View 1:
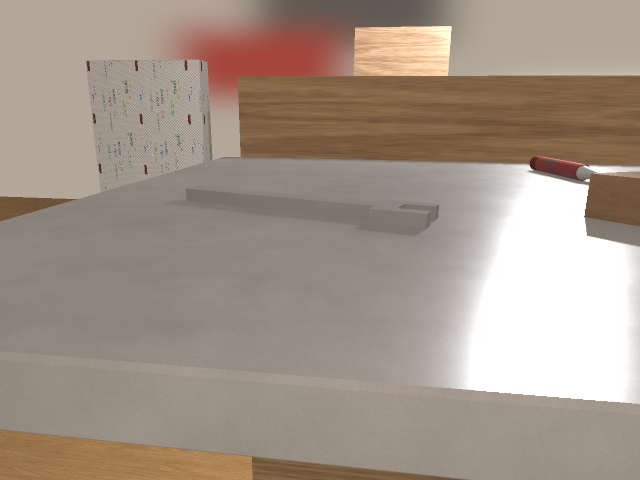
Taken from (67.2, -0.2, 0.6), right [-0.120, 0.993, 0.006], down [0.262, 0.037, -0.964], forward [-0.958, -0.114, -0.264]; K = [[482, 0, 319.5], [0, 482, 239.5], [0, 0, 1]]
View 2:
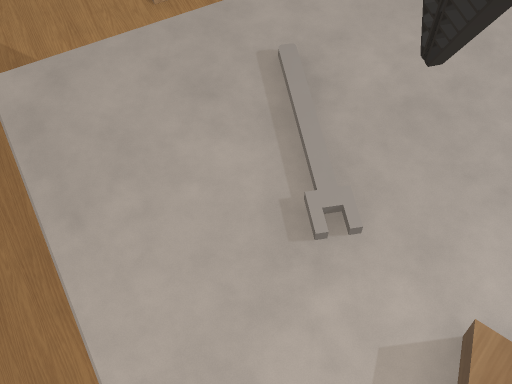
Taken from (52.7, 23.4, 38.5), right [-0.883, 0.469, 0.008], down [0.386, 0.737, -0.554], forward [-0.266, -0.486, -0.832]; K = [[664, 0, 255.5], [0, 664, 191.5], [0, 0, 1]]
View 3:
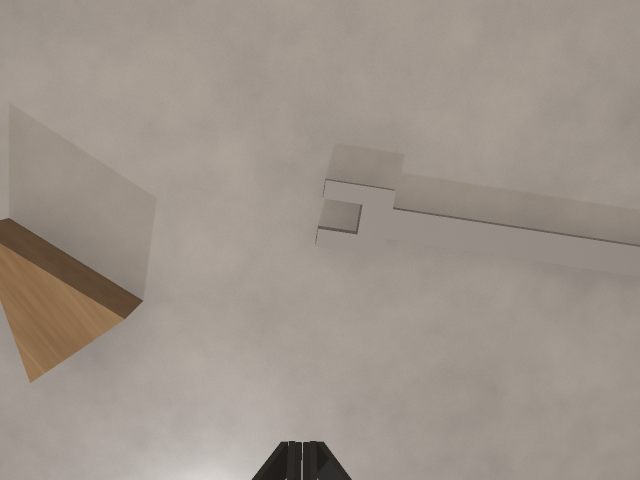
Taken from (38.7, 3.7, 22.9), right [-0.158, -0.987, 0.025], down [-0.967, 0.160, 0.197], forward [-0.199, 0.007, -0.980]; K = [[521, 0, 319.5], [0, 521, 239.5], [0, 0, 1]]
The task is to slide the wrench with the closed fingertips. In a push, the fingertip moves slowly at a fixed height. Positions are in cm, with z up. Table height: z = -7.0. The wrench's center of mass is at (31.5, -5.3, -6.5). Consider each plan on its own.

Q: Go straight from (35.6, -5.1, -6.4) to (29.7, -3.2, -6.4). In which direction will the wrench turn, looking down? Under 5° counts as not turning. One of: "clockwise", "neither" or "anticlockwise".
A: anticlockwise

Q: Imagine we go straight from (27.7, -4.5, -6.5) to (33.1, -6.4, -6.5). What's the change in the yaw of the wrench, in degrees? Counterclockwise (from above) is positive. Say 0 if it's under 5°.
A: 11

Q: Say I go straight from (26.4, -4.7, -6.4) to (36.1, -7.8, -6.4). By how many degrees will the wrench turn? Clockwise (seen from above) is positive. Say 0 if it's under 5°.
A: -31

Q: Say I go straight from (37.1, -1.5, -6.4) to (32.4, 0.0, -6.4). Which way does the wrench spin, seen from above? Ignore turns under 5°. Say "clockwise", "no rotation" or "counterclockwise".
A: counterclockwise

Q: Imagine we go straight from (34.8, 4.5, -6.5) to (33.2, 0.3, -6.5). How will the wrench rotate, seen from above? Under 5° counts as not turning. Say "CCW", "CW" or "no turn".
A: no turn

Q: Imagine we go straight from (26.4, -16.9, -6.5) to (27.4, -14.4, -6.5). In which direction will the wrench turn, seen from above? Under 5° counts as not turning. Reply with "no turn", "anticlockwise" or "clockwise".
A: no turn

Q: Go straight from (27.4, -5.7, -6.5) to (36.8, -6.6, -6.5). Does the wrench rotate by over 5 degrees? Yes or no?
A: Yes

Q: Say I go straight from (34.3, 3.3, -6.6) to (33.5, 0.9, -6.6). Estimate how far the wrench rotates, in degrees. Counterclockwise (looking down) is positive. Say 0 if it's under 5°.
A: 0
